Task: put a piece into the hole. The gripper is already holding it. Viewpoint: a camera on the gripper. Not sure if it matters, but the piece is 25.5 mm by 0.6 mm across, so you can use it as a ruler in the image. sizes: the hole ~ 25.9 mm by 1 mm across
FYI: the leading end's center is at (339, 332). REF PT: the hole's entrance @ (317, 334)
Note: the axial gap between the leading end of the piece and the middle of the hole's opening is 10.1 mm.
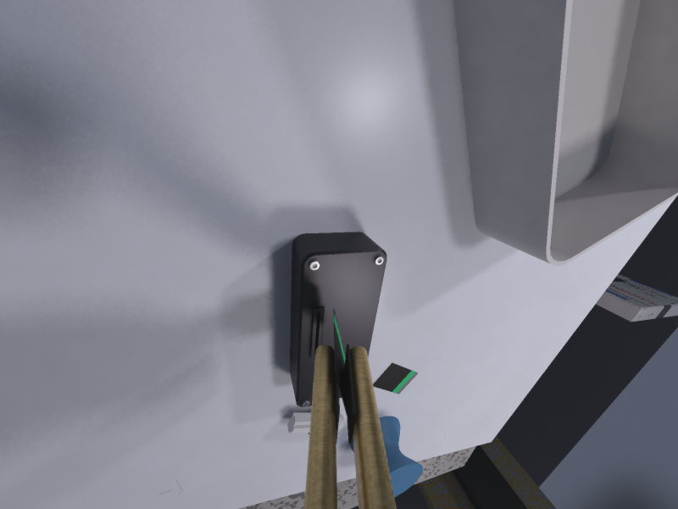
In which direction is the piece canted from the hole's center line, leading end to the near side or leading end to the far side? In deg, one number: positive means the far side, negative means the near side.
11
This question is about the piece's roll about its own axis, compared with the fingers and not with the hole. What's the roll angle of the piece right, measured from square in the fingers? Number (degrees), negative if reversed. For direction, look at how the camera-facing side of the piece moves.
-16
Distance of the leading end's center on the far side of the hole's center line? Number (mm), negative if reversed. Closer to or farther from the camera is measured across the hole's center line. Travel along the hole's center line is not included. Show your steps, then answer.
Leading end at (339, 332), hole at (317, 334)
Gap along the axis ≈ 10.1 mm
Pushed straight in, it lands at (332, 318)
Its miss has a component of 7.6 px to the near side
Scale that way ≈ 1.49 px/mm
Offset = 7.6 / 1.49 = 5.1 mm
Answer: -5.1
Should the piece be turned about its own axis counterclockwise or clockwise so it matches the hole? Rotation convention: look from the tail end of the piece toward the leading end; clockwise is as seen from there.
Clockwise
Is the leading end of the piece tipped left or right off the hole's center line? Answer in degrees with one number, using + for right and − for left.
15
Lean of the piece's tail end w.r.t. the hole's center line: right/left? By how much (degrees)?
Left, 15°
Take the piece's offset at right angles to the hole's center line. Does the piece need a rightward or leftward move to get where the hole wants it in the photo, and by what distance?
Leftward, 9.9 mm
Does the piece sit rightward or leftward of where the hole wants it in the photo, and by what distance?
Rightward, 9.9 mm
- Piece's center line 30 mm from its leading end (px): (342, 387)
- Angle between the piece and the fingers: 0°
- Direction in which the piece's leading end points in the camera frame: [-0.03, -0.35, 0.93]
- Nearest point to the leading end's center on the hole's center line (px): (323, 349)
